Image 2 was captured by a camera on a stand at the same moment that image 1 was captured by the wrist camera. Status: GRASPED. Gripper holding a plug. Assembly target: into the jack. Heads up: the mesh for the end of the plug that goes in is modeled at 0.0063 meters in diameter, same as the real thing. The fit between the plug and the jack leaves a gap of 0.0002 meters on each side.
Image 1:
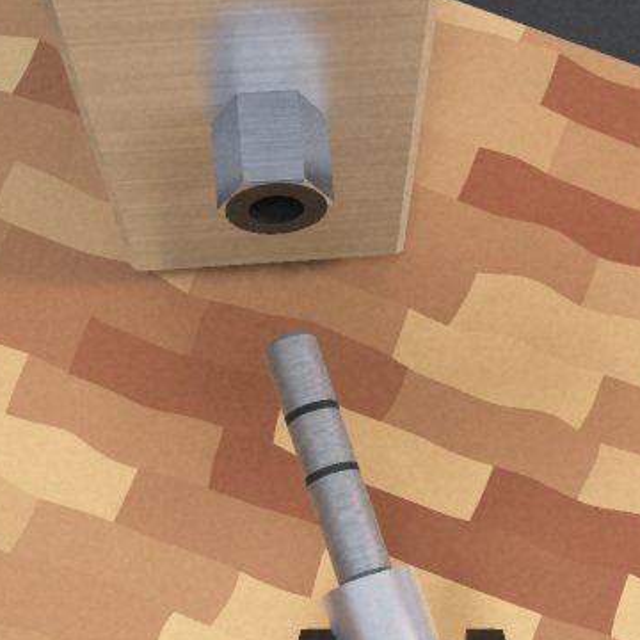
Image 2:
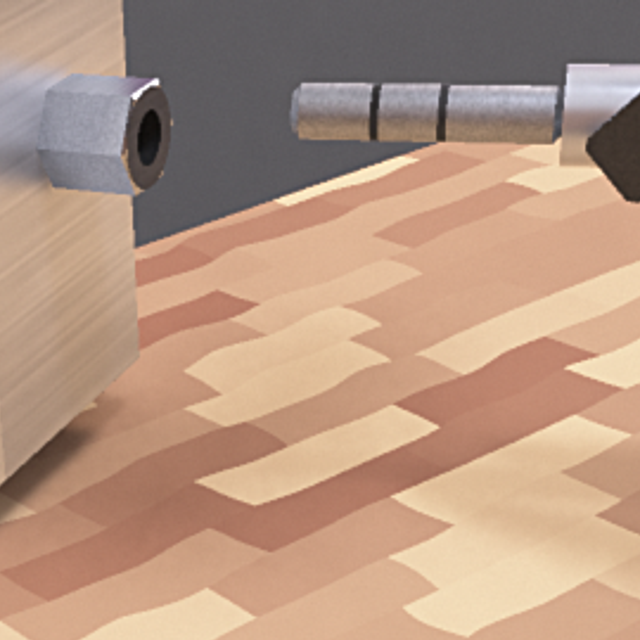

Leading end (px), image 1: [287, 339]
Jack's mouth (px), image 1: [276, 209]
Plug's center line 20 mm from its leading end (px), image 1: [340, 500]
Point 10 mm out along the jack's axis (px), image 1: [282, 286]
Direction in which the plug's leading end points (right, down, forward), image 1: [-0.31, -0.94, 0.14]
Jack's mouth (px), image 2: [149, 137]
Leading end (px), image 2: [293, 110]
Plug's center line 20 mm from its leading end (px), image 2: [471, 114]
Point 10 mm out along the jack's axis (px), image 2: [225, 144]
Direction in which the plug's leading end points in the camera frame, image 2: [-0.95, -0.09, 0.29]
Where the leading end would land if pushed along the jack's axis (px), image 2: [147, 100]
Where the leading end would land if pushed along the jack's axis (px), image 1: [275, 190]
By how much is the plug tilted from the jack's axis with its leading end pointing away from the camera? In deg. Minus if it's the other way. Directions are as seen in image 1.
-1
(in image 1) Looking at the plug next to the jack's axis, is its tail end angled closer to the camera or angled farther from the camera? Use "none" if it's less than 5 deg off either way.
none
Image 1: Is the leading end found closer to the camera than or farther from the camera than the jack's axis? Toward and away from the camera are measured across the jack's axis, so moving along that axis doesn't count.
Closer
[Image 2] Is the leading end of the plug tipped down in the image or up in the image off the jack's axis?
Down
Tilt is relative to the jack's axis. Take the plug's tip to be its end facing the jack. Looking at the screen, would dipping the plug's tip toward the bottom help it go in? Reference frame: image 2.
No
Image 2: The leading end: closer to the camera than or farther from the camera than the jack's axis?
Closer
